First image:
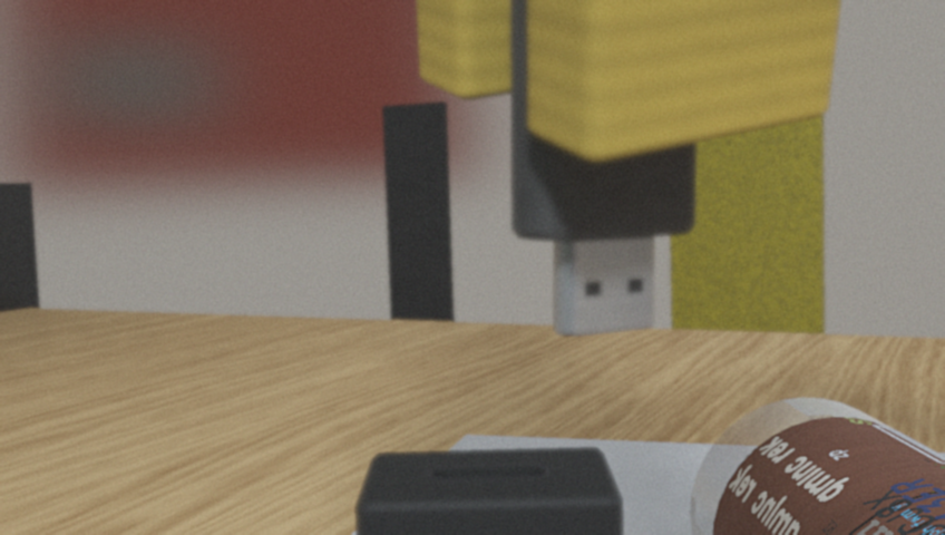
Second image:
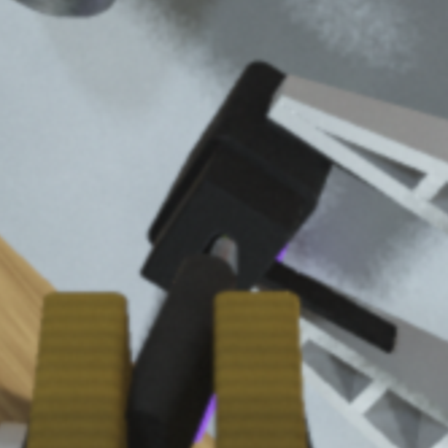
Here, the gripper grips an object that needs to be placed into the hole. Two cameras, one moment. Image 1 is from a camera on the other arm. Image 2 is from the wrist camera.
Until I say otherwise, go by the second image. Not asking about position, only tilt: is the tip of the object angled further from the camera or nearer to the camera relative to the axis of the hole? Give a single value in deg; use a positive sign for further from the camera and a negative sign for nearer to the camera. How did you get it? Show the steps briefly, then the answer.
If it were straight, the object would be seen about 40° from end-on
It's seen about 39° from end-on
Its tail end leans 40 - 39 = 1° nearer to the camera, so its tip points further from the camera
Answer: 1
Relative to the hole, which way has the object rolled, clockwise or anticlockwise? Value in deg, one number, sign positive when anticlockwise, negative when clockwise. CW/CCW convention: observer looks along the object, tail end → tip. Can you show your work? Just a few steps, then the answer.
Across its tip, its midline runs from [214, 264] to [236, 268]
Matched to the hole, that would run from [216, 261] to [234, 272]
So it's rolled about 27° anticlockwise
Answer: 27
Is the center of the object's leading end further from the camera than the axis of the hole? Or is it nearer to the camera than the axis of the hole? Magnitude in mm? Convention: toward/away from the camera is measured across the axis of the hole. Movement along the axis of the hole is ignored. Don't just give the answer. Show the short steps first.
The second image: tip at [225, 266], hole at [212, 257]
The first image: tip at [604, 330], hole at [487, 473]
Let g be the gap along the axis, d the offset away from the second image's camera, and s the offset to the right in the second image
s ≈ 1.9 mm
In the second image it looks 0.3 mm out along the axis: 0.65 g + 0.76 d - 0.01 s = 0.3
In the first image it looks 10.1 mm out along the axis: 0.95 g - 0.05 d - 0.3 s = 10.1
Solving: g = 10.8 mm, d = -8.8 mm
Answer: 8.8 mm nearer
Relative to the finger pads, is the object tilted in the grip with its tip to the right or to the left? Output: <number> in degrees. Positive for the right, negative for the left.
15
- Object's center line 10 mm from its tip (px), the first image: [605, 193]
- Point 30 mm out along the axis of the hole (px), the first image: [476, 68]
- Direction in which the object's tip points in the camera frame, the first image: [0.01, 0.99, 0.11]
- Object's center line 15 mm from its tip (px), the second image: [188, 349]
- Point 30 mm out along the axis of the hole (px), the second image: [136, 421]
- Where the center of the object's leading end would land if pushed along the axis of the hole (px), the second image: [249, 213]
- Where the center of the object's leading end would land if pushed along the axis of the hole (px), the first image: [606, 472]
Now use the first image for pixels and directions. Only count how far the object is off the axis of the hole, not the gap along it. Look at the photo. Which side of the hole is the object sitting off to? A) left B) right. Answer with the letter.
B
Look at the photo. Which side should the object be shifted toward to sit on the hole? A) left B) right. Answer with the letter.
A
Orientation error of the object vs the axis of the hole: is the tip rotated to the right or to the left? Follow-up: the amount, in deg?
1° left
